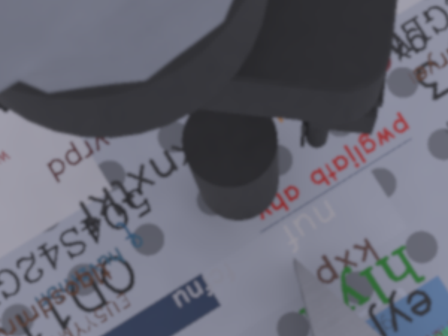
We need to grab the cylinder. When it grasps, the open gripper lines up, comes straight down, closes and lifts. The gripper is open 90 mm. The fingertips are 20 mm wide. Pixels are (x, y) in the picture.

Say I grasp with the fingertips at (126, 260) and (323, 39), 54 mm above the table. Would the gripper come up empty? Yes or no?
No
